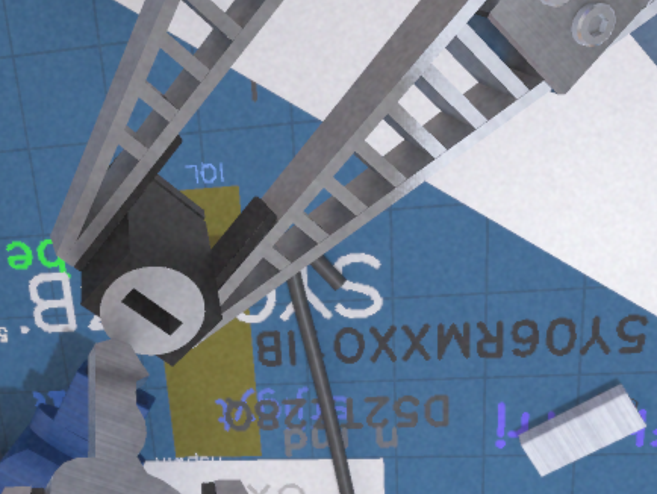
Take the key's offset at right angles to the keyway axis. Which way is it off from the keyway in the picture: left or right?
Left
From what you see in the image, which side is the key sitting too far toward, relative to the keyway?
The left
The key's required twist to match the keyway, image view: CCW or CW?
CW
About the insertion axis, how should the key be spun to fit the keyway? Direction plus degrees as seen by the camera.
CW 14°
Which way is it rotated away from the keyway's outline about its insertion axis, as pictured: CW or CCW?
CCW
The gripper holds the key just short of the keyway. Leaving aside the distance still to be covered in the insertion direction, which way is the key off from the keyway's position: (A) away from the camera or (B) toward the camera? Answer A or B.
A
